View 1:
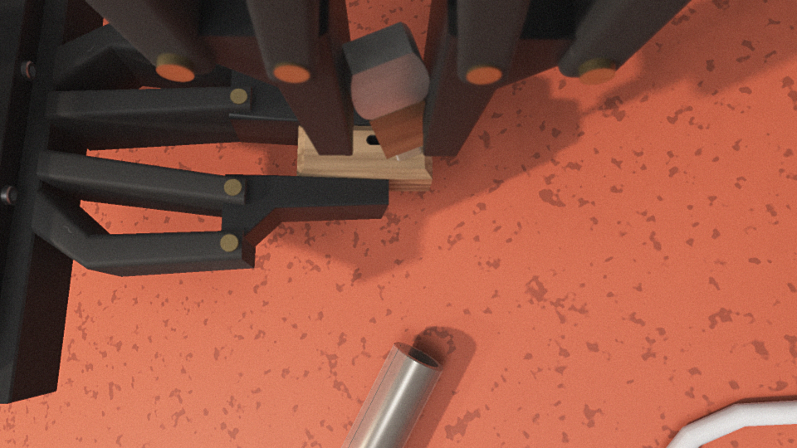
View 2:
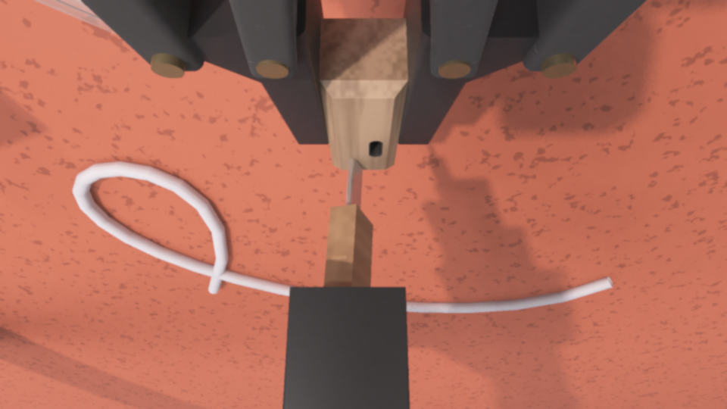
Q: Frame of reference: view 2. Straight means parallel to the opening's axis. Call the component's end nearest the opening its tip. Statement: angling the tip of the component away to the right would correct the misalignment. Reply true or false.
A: false

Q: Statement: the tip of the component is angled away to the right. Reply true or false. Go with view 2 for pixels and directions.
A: true

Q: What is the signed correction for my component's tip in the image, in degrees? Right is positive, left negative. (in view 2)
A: -2.7°

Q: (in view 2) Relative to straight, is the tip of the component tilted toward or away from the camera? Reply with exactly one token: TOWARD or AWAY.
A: AWAY

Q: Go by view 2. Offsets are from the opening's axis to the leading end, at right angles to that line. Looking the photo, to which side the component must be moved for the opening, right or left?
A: Right

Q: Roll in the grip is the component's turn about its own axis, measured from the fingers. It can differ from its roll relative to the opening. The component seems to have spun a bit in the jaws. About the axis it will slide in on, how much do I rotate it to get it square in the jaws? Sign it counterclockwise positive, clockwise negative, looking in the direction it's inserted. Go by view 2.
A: -19.6°

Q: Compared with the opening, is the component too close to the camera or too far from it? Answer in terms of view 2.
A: Too far

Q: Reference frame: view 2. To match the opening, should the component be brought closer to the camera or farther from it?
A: Closer

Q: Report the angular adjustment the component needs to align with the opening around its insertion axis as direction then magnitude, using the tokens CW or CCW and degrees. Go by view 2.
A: CW 19.4

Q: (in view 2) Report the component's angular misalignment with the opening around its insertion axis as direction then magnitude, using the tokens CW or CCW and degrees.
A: CCW 19.4

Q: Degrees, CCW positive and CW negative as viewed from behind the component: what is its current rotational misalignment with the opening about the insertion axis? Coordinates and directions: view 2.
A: 19.4°
